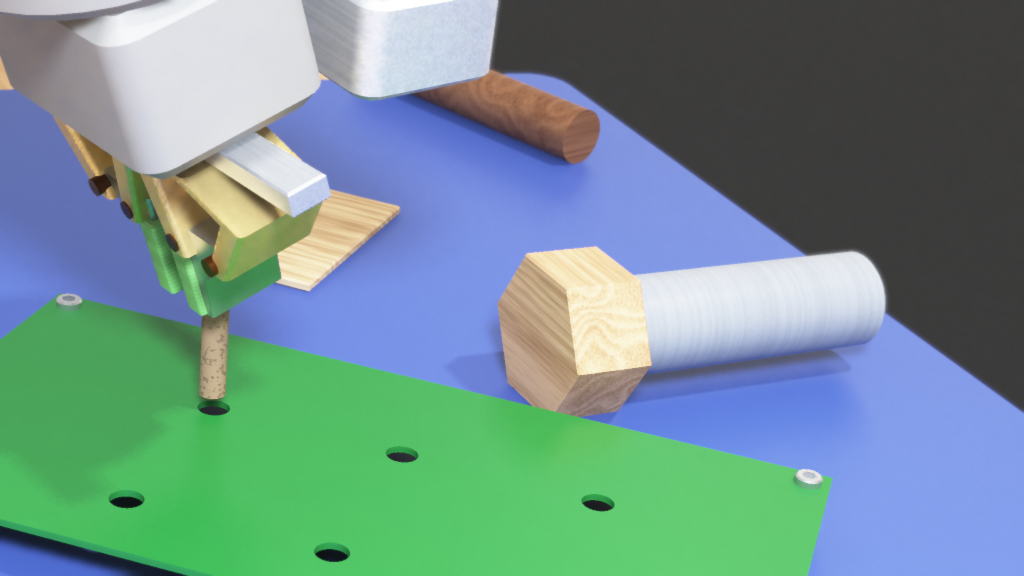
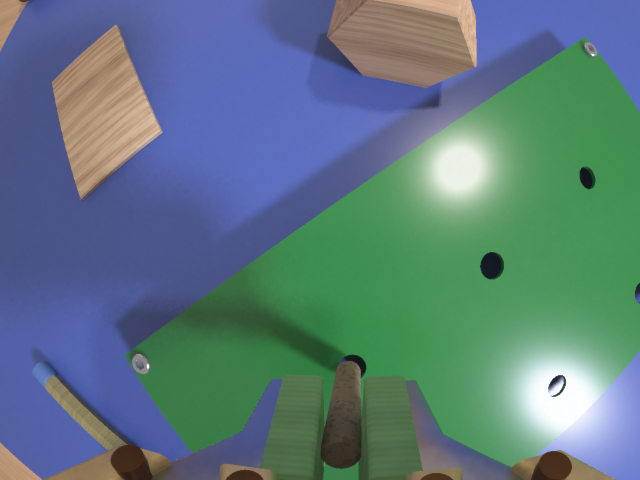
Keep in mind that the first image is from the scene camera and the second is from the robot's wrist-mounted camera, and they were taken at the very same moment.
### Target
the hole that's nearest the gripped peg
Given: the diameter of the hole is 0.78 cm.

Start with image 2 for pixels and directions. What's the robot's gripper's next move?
Tilt the gripped peg's back end 2.0° to the right, pivoting on its tip. Move the gripped peg 1.1 mm to the right. Then push it straight in.
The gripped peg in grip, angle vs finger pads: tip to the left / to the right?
Right
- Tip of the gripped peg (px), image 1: (212,395)
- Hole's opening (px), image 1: (213,407)
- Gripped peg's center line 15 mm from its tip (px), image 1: (214,339)
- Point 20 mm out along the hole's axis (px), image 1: (219,333)
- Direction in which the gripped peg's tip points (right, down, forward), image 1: [-0.10, 0.92, 0.38]
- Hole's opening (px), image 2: (352,368)
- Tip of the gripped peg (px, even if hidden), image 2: (348,371)
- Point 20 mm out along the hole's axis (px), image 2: (353,396)
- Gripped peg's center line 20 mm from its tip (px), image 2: (345,402)
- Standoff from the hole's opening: 2.8 mm
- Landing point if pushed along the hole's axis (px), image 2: (348,368)
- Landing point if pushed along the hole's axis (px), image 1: (211,405)
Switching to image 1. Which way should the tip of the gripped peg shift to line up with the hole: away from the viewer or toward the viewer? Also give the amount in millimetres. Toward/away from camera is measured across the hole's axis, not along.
0.9 mm toward
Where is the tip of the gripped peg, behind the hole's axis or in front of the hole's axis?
Behind
